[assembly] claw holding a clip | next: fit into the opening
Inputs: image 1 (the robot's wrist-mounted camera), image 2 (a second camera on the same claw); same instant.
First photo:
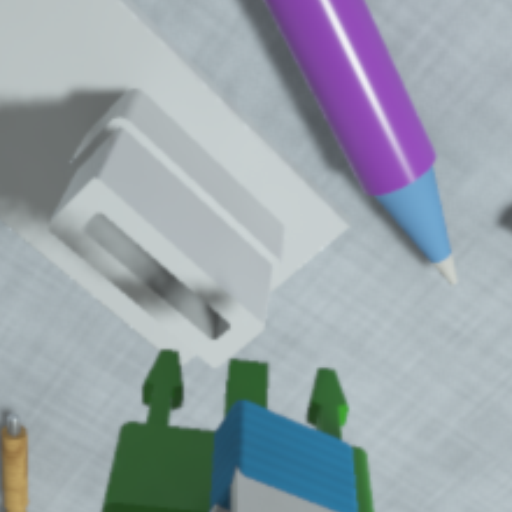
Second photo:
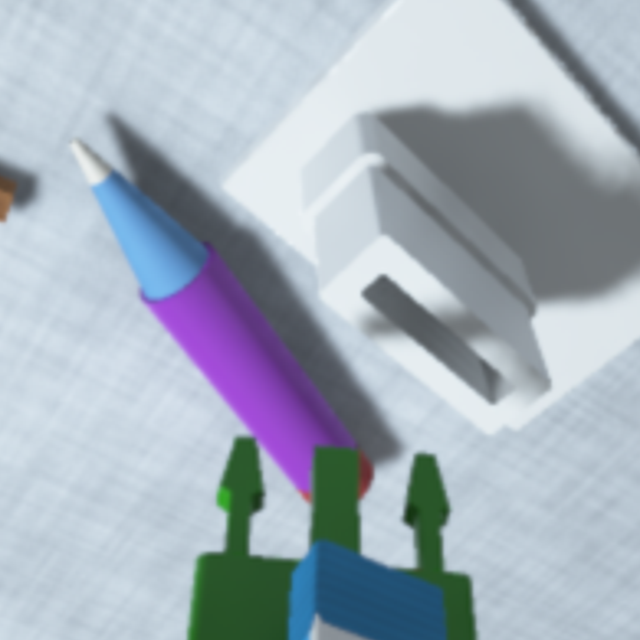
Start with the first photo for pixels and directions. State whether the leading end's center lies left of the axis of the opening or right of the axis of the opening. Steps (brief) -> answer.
Leading end at (247, 370), opening at (158, 279)
Gap along the axis ≈ 30.8 mm
Pushed straight in, it lands at (260, 284)
Its miss has a component of 100.6 px right
Scale that way ≈ 4.89 px/mm
Offset = 100.6 / 4.89 = 20.6 mm
Answer: right
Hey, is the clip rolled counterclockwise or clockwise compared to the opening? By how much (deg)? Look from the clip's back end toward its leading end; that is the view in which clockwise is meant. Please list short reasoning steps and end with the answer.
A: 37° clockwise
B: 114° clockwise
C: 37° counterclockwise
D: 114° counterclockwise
Across its leading end, its midline runs from (158, 360) to (334, 381)
Matched to the opening, that would run from (181, 315) to (308, 422)
So it's rolled about 37° counterclockwise
Answer: C
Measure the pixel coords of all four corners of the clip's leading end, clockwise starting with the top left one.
(159, 348), (336, 369), (332, 392), (157, 372)
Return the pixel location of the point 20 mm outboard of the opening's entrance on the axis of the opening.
(142, 331)
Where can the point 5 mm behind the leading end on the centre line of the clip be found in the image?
(246, 385)
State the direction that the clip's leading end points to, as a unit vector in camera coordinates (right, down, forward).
[-0.01, -0.56, 0.83]
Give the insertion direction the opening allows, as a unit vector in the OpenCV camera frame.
[0.06, -0.61, 0.79]
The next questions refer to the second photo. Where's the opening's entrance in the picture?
(441, 343)
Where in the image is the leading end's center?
(335, 456)
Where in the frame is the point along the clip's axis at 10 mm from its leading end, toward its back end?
(334, 501)
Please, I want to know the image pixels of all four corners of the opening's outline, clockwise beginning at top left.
(358, 294), (383, 271), (517, 388), (493, 407)
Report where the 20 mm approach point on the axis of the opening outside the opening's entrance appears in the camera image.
(456, 411)
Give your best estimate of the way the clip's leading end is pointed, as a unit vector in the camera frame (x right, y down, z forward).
[-0.02, -0.76, 0.65]
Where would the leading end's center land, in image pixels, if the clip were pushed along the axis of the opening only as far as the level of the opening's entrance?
(324, 345)
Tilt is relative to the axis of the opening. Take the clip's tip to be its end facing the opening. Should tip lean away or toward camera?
away
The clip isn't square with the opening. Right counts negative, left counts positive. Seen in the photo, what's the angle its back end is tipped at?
4°
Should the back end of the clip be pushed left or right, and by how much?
Right, 4°
